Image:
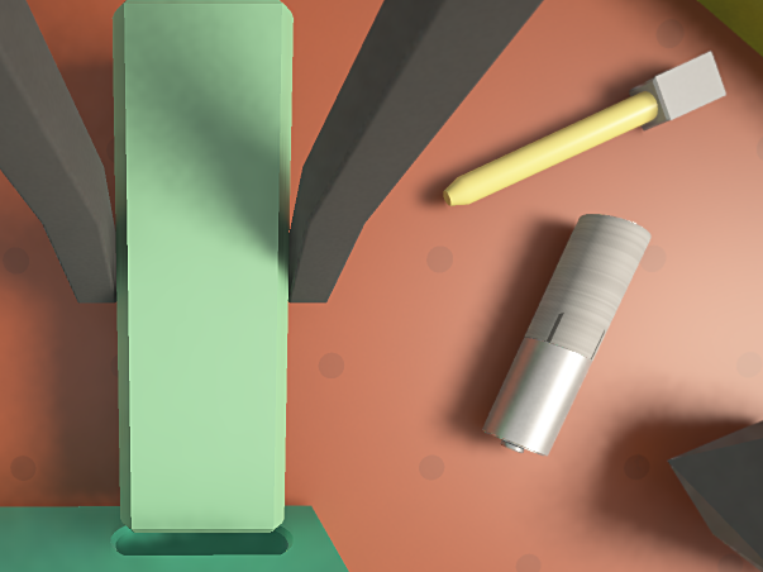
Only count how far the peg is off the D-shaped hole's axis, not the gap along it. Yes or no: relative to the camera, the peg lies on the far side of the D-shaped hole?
Yes
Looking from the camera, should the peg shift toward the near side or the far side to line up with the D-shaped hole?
Near side
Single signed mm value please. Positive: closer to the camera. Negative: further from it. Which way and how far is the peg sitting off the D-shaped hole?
-4.7
